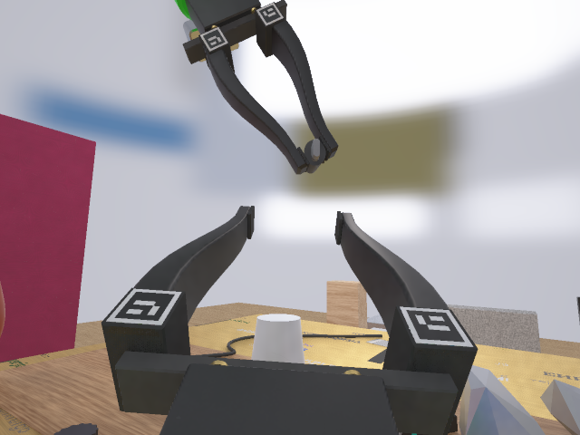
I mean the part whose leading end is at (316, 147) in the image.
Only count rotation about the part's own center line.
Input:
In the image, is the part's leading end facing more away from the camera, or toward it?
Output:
Toward

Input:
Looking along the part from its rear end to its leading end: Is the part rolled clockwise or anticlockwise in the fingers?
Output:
Anticlockwise
